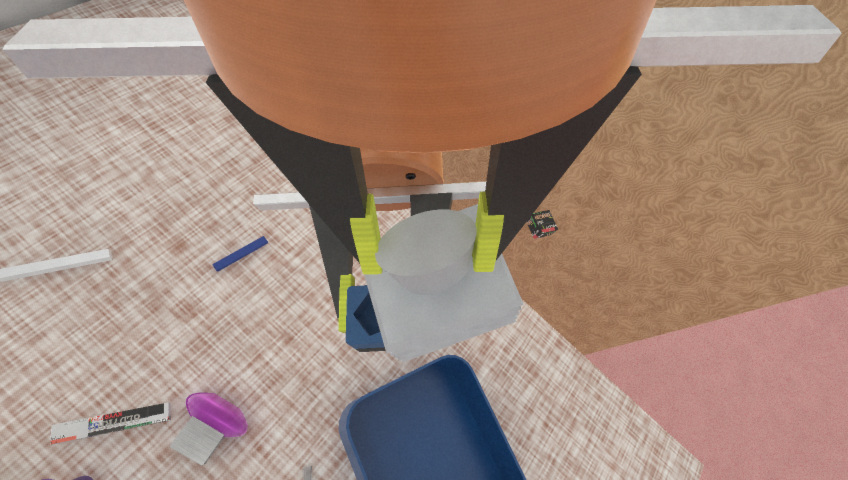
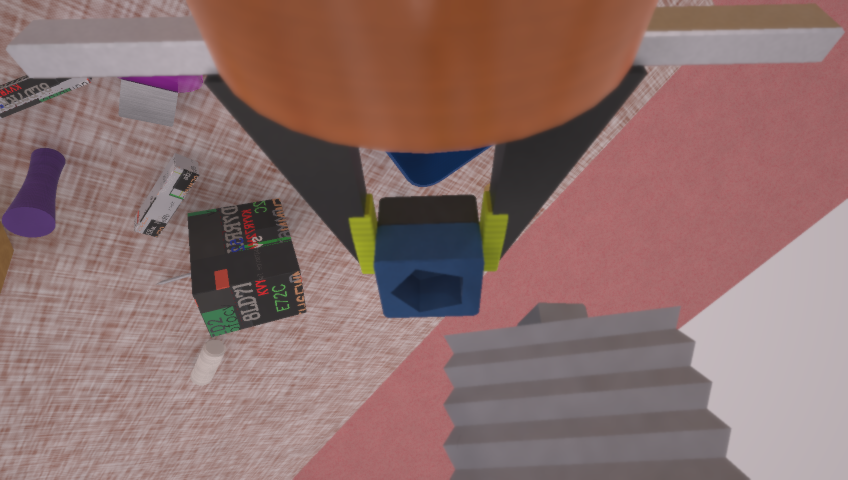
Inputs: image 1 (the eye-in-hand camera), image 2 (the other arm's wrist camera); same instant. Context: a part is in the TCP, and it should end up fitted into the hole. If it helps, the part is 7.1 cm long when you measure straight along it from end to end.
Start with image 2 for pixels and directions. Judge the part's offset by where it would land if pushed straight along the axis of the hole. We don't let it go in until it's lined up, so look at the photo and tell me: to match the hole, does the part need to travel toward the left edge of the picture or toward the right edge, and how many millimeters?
Toward the left edge, 31 mm

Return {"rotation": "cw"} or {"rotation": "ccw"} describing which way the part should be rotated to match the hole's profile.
{"rotation": "cw"}

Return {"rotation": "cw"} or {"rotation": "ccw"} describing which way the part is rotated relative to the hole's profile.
{"rotation": "ccw"}

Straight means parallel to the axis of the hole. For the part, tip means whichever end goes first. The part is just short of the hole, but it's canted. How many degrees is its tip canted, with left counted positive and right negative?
-2°

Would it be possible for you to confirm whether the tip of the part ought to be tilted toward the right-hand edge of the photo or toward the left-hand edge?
It ought to be tilted toward the left-hand edge.

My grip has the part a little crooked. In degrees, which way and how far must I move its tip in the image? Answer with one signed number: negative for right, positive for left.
2°
